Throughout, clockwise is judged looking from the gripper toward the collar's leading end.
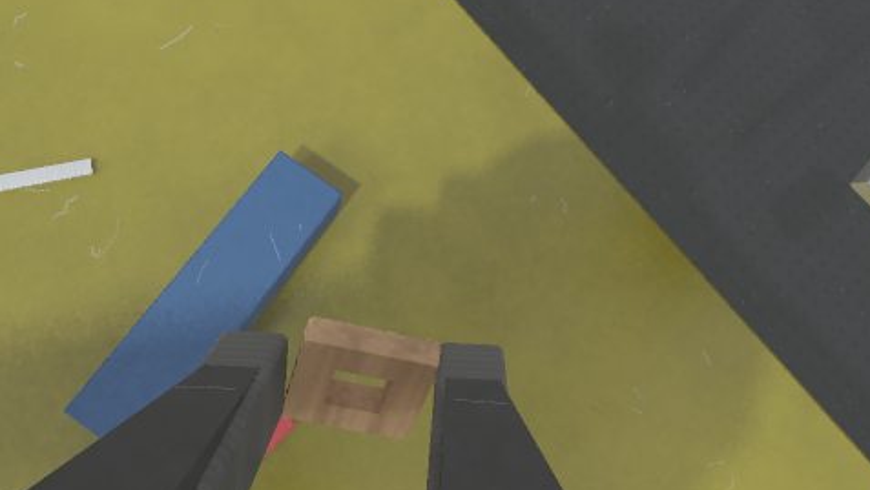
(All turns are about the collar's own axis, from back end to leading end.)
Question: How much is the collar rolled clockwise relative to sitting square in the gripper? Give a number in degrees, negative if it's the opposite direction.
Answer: 13
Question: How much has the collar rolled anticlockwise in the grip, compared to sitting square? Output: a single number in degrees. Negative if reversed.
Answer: -13
